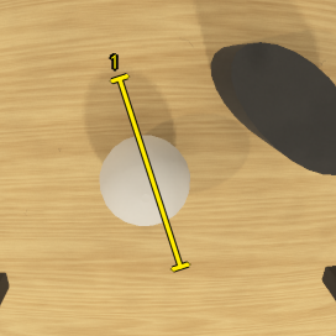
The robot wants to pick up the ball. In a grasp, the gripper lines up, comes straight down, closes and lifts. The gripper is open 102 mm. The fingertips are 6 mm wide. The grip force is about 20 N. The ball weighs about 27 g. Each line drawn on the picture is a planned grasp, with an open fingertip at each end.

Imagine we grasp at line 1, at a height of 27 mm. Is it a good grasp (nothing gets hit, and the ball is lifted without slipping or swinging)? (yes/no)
yes
